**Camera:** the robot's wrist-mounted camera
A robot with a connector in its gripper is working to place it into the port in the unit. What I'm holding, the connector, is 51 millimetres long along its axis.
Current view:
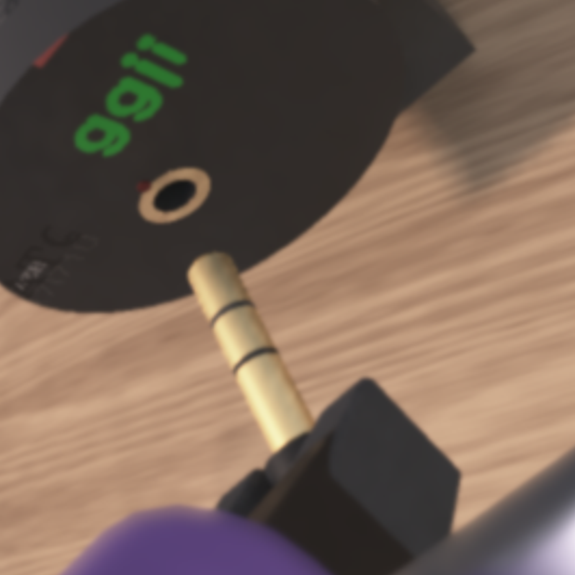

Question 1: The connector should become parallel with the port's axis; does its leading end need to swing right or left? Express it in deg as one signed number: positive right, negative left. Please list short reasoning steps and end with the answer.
Leading end at [207, 263]
20 mm back along its center line: [267, 384]
If it were straight, that would be at [268, 384]
The difference has a component of 1.4 px left
At about 7.92 px/mm, that's 1.4 / 7.92 = 0.2 mm
Its tail end leans asin(0.2 / 20) = 1° that way, so its leading end points right
=> -1
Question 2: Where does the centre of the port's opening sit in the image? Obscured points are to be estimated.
[174, 195]
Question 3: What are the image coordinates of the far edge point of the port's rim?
[180, 208]
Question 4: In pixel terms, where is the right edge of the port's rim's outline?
[196, 184]
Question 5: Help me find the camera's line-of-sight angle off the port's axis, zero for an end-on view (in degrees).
53
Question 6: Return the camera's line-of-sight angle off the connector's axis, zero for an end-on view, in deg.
57
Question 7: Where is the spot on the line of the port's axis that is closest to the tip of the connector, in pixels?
[206, 261]
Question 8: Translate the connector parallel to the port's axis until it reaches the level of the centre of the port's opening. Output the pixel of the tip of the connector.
[176, 198]
